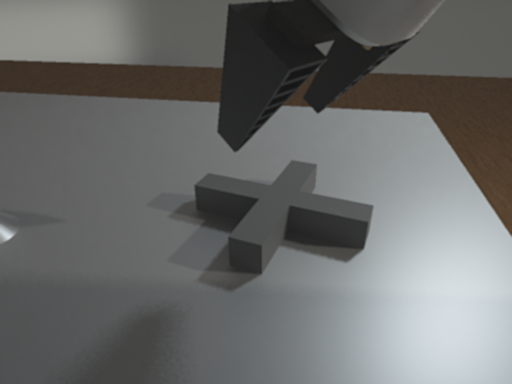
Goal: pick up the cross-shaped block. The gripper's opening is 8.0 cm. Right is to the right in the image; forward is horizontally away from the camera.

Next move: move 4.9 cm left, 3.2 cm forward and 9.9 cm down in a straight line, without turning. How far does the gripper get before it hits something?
About 9.1 cm
